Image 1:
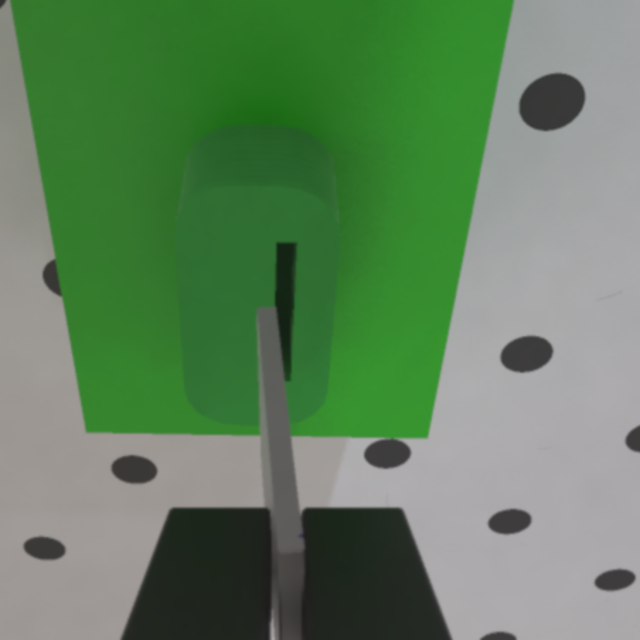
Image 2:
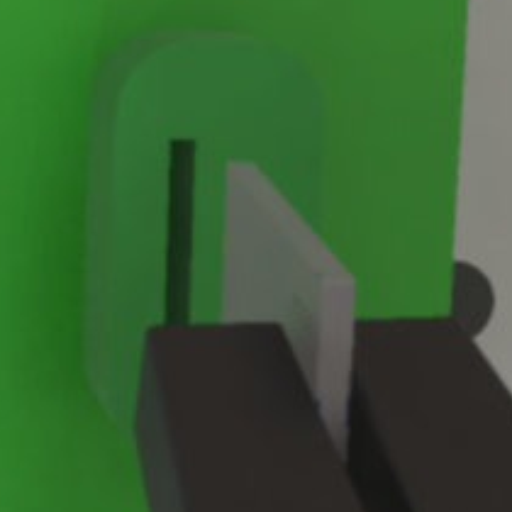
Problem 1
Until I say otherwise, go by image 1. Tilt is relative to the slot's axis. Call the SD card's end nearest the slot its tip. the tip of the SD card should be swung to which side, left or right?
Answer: right

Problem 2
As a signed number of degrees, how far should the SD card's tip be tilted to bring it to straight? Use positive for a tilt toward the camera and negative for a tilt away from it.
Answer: +5.1°

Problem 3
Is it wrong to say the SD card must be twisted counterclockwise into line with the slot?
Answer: Yes

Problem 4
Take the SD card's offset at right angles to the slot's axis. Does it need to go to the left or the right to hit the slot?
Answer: right

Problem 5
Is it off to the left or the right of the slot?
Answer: left

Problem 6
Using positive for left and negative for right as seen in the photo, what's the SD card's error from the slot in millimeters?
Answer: +2 mm
